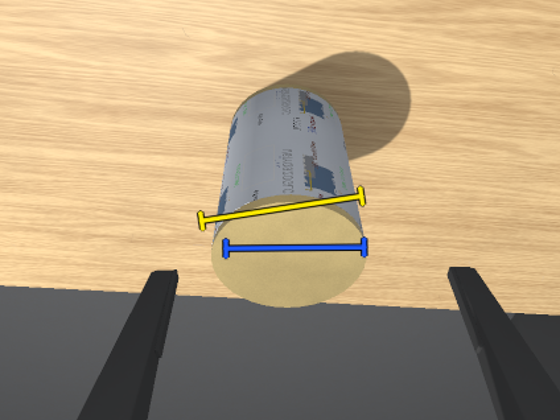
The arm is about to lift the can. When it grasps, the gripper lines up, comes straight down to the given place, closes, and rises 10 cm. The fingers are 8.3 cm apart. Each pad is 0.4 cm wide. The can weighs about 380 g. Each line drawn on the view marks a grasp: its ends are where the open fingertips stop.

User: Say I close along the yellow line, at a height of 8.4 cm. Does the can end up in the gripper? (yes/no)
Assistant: yes
